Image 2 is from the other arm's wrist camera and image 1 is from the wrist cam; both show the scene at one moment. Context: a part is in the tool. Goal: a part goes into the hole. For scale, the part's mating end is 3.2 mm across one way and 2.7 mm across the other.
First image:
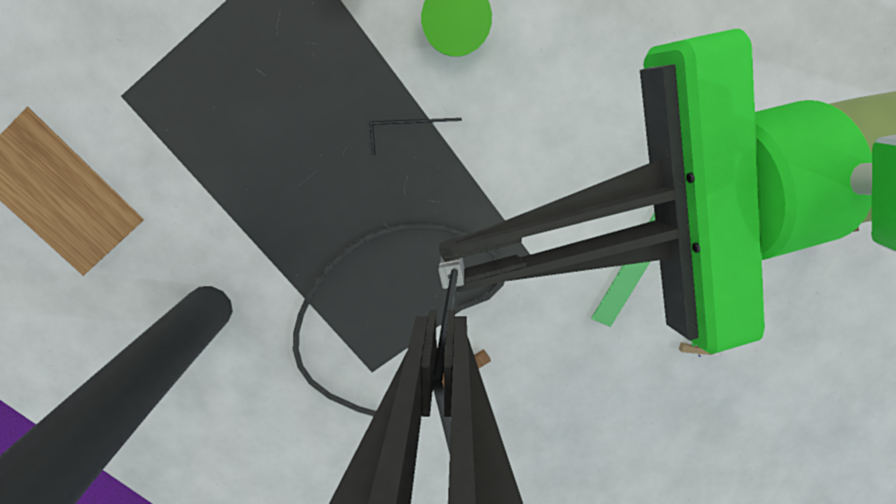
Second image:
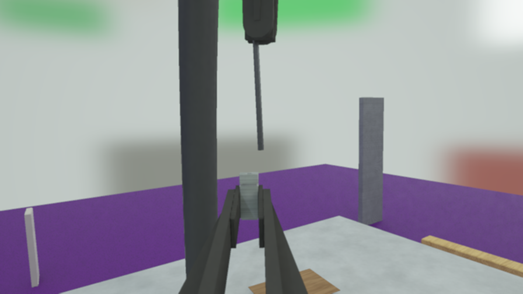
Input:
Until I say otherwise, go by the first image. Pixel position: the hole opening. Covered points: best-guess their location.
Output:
(451, 276)

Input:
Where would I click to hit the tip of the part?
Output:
(454, 271)

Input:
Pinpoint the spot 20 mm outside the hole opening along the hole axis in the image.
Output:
(449, 293)

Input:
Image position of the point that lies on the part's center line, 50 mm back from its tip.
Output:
(445, 328)

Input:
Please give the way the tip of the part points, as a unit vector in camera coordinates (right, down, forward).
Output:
[0.07, -0.34, 0.94]

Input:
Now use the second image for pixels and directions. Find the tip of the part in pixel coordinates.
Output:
(260, 150)

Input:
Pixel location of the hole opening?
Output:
(249, 173)

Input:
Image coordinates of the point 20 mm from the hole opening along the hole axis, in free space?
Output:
(248, 135)

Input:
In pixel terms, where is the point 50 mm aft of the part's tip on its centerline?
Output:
(256, 53)

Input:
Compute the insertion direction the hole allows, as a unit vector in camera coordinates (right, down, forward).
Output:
[0.01, 1.00, 0.04]

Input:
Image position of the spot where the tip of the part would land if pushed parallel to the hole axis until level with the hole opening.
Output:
(261, 174)

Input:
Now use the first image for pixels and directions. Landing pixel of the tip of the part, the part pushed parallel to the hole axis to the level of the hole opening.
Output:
(455, 261)

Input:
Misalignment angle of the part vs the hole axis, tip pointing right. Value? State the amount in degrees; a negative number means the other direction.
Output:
+1

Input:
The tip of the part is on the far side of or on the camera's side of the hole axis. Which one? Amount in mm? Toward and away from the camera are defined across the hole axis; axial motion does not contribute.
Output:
camera's side, 7.2 mm

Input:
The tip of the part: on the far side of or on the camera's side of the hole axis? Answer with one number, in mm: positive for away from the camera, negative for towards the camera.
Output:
-7.2

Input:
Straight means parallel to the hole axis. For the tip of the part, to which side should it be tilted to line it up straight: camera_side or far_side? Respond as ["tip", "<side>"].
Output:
["tip", "far_side"]

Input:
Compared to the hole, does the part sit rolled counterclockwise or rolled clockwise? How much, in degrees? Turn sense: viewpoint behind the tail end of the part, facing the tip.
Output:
Can't tell exactly from this view: somewhere between 23° clockwise and 12° counterclockwise. I'd look again from closer, or from another side.
